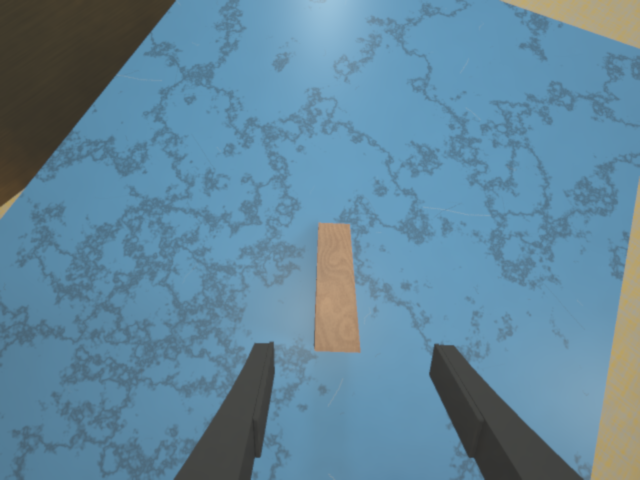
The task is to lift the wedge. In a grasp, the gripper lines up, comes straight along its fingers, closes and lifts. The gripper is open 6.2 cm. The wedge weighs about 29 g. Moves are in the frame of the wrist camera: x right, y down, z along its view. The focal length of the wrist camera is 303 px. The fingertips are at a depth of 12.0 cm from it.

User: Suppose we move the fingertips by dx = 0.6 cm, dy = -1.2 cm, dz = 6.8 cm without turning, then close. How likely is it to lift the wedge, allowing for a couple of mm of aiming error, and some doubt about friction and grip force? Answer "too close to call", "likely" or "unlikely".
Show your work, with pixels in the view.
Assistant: Open fingertips: (300, 294) and (400, 296)
Their height above the table: 1.5 cm
Way in: clear.
The fingers overlap it by 4.5 cm from their tips.
Width at the pads: 2.1 cm
Once gripped, the pads press on it head-on.
Weight: about 29 g
Center of mass: (333, 297)
The pads can hold that.
Answer: likely

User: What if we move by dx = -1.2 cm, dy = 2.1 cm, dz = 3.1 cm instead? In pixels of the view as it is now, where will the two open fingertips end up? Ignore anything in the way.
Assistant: (259, 375) and (384, 376)

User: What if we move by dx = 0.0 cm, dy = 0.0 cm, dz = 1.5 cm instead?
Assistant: (279, 344) and (418, 345)

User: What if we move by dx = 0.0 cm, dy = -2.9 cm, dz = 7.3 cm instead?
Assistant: (291, 267) and (389, 269)

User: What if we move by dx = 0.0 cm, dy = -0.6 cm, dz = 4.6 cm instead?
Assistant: (287, 312) and (400, 314)

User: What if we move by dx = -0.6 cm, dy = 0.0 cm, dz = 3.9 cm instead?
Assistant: (273, 328) and (391, 329)

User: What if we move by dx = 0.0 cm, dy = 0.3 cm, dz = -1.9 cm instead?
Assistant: (265, 390) and (452, 391)

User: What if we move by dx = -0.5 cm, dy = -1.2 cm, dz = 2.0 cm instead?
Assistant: (269, 314) and (403, 316)

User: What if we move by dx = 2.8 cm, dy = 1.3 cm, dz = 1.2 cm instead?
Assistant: (343, 377) and (485, 378)
